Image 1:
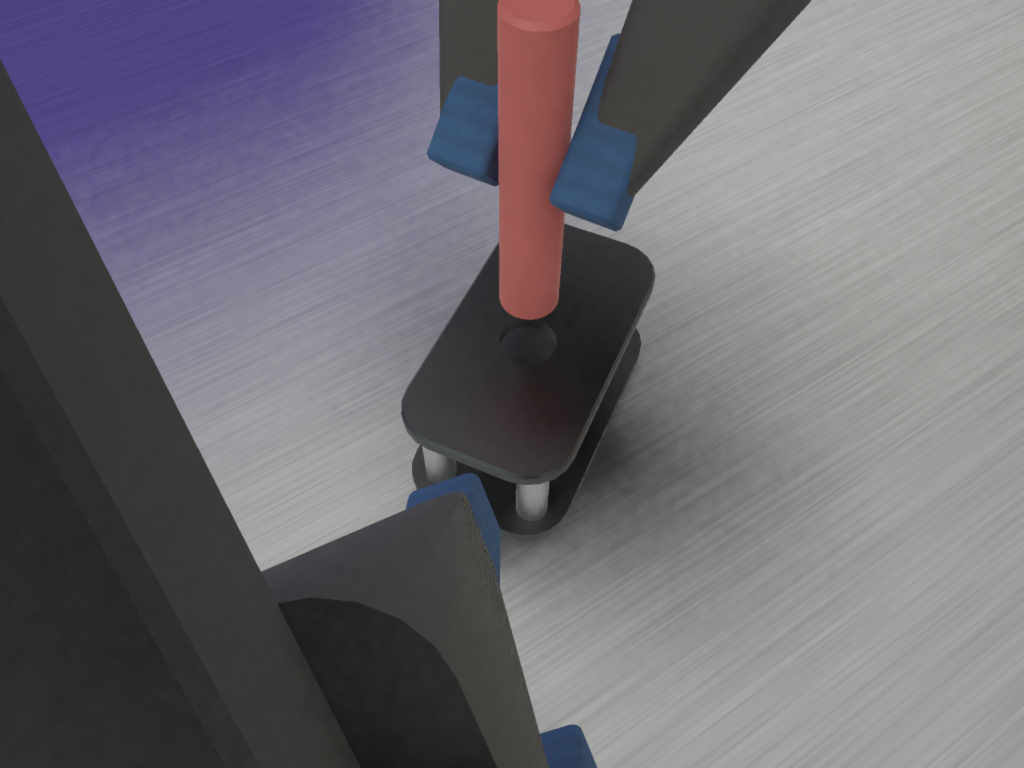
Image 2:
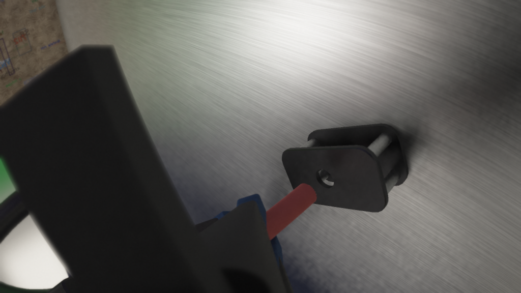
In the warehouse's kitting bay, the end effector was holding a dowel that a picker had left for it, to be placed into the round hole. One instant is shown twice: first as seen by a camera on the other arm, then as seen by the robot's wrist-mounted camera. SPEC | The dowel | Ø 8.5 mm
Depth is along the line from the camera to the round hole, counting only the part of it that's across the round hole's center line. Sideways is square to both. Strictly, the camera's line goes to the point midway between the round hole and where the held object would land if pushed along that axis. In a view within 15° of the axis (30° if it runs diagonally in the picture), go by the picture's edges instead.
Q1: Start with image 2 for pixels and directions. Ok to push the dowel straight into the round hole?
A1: Yes. It's lined up and straight, so slide it straight in.
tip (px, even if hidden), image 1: (528,299)
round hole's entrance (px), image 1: (528,341)
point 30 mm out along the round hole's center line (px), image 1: (533,196)
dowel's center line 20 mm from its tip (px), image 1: (532,196)
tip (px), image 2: (308,192)
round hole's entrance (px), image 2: (324,178)
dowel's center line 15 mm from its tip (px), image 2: (281,215)
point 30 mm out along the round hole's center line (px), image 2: (271,223)
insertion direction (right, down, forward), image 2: [0.72, -0.45, 0.53]
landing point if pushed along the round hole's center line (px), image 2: (324,178)
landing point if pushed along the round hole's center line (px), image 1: (527,341)
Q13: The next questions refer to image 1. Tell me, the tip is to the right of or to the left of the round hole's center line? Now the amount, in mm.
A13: 0.1 mm left
